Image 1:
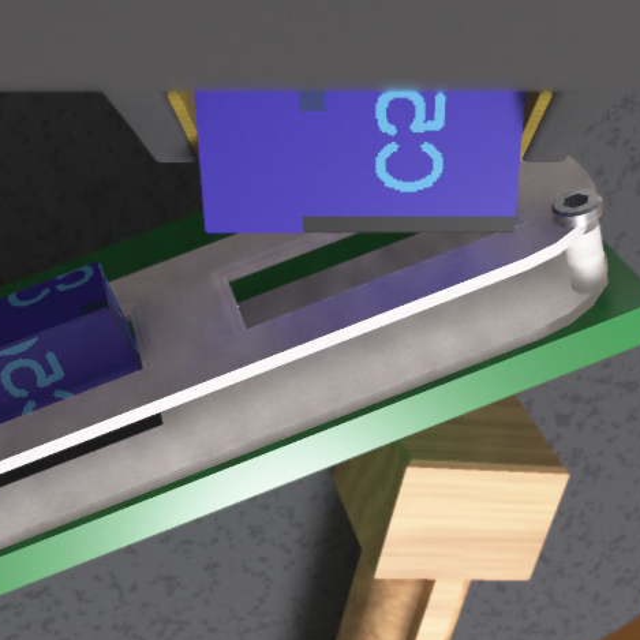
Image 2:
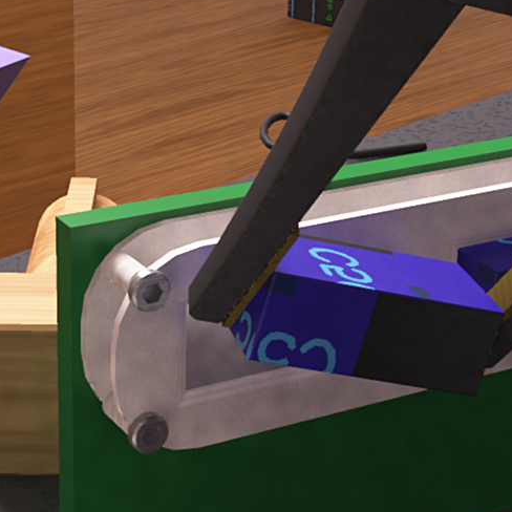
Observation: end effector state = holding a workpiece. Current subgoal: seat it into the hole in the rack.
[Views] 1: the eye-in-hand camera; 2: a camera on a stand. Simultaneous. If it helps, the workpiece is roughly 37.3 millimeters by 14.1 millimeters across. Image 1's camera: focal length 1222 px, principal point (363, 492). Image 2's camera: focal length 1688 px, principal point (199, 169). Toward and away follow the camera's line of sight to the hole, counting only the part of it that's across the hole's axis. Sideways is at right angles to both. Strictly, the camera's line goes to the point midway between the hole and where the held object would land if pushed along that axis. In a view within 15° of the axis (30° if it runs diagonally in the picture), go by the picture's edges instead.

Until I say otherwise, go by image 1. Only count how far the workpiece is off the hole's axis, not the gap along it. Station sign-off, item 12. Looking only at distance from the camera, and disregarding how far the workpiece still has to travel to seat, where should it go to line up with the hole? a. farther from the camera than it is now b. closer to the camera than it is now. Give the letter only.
a

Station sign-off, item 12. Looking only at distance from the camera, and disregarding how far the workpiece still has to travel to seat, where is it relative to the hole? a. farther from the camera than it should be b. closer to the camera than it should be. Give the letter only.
b

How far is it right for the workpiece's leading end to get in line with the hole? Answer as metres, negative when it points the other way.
-0.0009

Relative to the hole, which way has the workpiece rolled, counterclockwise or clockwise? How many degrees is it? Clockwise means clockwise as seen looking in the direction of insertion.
Clockwise, 15 degrees

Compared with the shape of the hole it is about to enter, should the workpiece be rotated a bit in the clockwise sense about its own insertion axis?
No

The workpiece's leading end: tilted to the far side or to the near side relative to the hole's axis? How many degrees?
Near side, 3 degrees

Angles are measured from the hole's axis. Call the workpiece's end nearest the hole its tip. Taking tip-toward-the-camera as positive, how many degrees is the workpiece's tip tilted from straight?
3 degrees
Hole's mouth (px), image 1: (364, 247)
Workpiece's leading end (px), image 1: (360, 210)
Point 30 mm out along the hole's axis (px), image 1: (301, 40)
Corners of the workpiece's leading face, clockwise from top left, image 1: (216, 188), (503, 188), (514, 233), (205, 233)
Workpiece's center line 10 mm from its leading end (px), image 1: (359, 132)
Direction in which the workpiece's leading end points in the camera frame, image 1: [0.00, 0.81, 0.59]
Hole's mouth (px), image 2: (291, 328)
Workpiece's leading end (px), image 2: (337, 283)
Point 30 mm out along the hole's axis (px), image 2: (396, 401)
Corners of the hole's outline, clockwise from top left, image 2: (189, 306), (390, 264), (385, 348), (188, 395)
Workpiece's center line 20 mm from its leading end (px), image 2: (378, 336)
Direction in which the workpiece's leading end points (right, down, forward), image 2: [-0.23, -0.33, 0.92]
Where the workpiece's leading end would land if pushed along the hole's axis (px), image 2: (297, 258)
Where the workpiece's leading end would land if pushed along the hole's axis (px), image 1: (383, 289)

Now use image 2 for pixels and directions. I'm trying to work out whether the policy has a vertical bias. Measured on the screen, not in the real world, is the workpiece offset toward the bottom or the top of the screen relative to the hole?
Top
